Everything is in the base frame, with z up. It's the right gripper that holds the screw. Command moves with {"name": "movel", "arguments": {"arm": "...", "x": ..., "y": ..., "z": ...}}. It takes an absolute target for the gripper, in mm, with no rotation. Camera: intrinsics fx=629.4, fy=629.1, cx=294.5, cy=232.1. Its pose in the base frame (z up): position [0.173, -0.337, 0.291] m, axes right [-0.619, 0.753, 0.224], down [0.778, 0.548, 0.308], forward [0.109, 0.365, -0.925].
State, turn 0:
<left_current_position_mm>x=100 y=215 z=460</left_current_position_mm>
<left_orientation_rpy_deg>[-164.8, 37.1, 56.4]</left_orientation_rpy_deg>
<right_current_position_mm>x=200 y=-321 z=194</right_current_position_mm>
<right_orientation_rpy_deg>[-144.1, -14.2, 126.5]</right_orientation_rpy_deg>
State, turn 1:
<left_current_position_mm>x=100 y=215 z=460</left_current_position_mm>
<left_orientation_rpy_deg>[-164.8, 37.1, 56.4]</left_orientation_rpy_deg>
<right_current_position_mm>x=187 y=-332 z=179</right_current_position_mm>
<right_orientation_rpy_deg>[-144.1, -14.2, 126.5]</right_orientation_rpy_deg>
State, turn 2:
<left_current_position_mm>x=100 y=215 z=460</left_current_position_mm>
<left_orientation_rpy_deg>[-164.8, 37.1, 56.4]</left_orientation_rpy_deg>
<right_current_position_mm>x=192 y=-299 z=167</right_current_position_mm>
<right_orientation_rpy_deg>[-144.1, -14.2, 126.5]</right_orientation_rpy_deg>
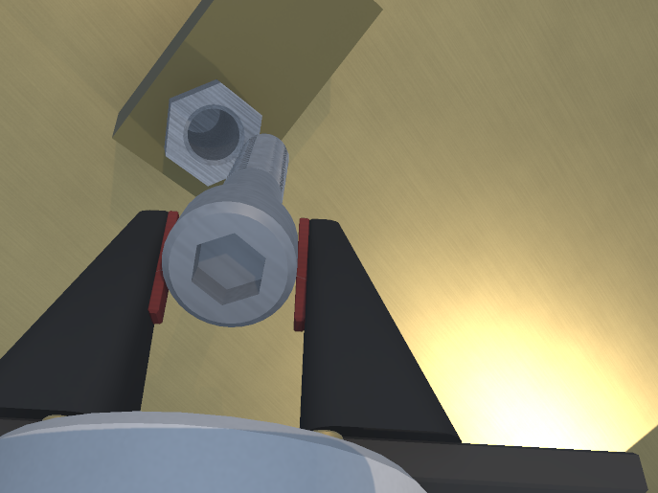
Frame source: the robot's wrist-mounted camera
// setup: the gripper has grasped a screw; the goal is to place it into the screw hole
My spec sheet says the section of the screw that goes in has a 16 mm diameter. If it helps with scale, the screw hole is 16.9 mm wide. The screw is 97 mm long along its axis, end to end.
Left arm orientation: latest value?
[-164.8, 37.1, 56.4]
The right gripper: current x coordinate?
192
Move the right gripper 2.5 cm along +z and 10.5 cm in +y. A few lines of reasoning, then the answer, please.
Now at x=192 y=-299 z=167
Move by x=0 y=105 z=25
x: 192 + 0 = 192
y: -299 + 105 = -194
z: 167 + 25 = 192
=> {"name": "movel", "arguments": {"arm": "right", "x": 192, "y": -194, "z": 192}}
